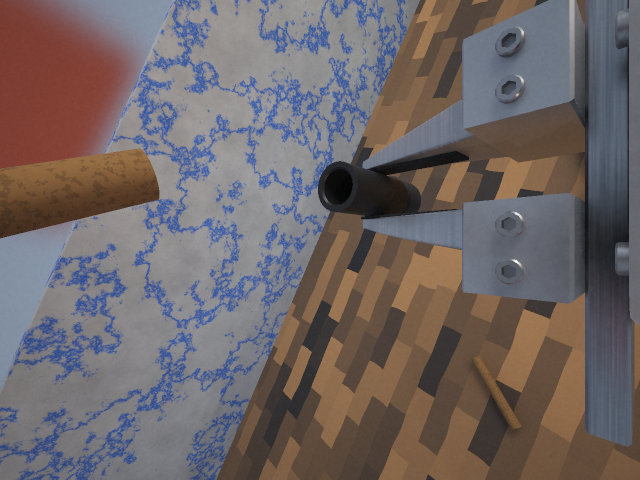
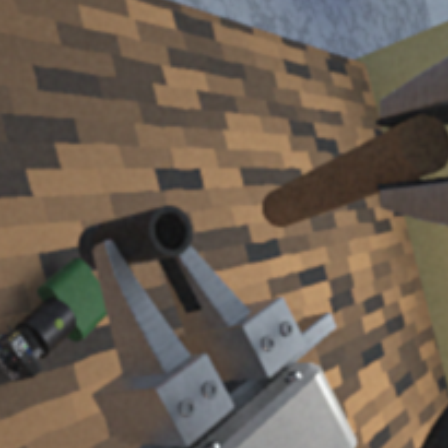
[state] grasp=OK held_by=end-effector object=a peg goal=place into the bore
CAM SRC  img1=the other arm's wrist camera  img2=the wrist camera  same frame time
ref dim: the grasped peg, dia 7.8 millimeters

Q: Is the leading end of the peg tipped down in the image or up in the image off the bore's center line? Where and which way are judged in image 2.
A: Down
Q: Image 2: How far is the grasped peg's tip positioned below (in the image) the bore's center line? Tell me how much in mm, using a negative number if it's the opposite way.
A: 0.3
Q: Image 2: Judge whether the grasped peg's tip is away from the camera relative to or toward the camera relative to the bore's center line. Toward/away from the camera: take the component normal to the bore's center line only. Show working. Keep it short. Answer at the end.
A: Image 2: leading end at [279, 208], bore at [171, 230]
Image 1: leading end at [148, 174], bore at [336, 186]
Let g be the gap along the axis, d the offset away from image 2's camera, and s the offset downward in image 2
s ≈ 0.3 mm
In image 2 it looks 22.1 mm out along the axis: 0.57 g + 0.82 d = 22.1
In image 1 it looks 4.4 mm across the axis (down is positive): -1.0 d - 0.05 s = 4.4
Solving: g = 45.1 mm, d = -4.4 mm
Final answer: Toward
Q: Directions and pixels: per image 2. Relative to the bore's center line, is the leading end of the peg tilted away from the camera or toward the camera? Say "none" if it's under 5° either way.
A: Away
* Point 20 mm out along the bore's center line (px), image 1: [277, 173]
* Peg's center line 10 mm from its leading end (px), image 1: [68, 190]
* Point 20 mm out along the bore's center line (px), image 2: [220, 220]
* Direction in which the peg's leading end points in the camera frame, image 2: [-0.38, 0.08, 0.92]
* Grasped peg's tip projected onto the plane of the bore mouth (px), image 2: [157, 235]
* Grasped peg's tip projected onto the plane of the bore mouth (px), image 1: [334, 203]
